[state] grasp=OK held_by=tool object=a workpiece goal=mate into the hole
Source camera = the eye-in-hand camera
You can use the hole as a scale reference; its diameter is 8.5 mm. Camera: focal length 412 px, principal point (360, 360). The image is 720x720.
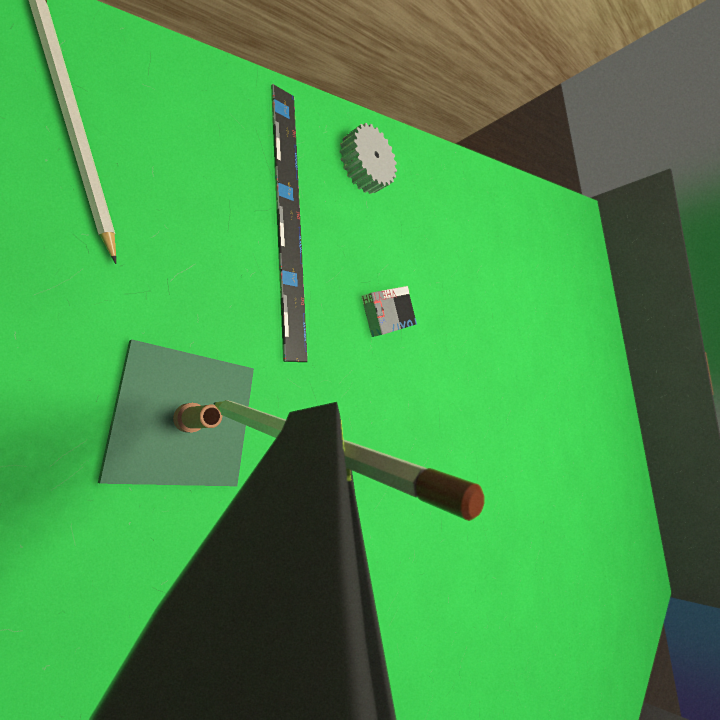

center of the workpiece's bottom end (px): (214, 403)
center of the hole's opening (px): (211, 416)
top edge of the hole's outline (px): (211, 407)
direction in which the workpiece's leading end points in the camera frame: [-0.65, -0.06, 0.76]
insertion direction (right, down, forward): [-0.70, 0.12, 0.70]
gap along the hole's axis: 12.0 mm
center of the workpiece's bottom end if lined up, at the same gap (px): (223, 415)
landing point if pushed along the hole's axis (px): (203, 404)

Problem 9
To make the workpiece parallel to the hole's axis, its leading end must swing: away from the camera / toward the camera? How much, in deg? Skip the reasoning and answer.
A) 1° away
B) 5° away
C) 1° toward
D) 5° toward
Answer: D

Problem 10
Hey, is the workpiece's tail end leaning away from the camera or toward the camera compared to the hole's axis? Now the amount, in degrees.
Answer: toward, 5°

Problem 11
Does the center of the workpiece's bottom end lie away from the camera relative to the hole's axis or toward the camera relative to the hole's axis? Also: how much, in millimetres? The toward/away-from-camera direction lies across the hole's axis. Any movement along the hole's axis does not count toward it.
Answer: toward, 4.0 mm

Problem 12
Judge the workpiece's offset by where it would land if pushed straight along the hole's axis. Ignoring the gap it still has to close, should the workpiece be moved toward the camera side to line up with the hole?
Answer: No

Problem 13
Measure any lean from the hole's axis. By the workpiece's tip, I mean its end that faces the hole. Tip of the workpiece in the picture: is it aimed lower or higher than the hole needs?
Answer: higher

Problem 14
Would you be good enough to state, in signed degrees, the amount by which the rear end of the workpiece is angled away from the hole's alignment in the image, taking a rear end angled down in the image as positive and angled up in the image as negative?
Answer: +11°
